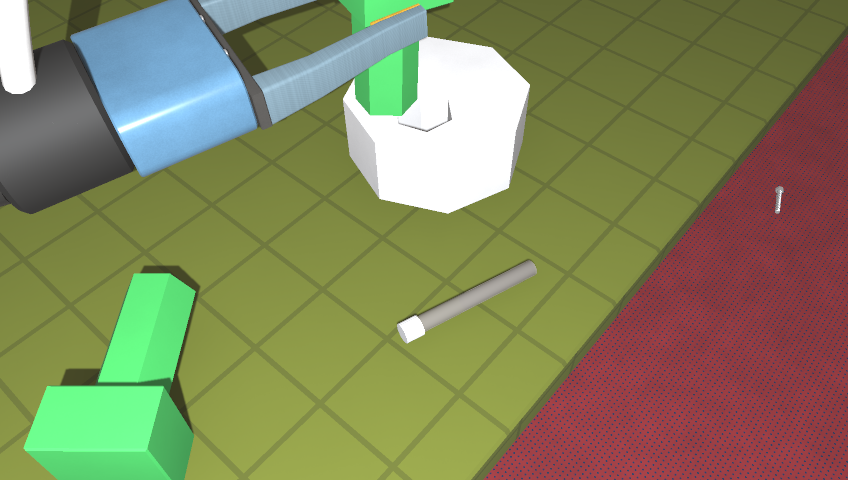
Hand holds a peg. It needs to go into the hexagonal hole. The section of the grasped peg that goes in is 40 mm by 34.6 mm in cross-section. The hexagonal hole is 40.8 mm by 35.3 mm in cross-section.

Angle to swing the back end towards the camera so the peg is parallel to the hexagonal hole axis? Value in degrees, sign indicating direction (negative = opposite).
3
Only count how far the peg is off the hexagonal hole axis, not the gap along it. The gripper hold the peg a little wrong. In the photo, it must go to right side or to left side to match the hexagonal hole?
Right side
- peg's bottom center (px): (386, 98)
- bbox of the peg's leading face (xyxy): [357, 82, 415, 115]
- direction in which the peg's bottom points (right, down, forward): [-0.03, 0.67, 0.74]
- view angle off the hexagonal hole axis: 50°
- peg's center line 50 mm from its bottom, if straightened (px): (382, 32)
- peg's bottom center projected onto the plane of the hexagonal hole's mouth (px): (387, 113)
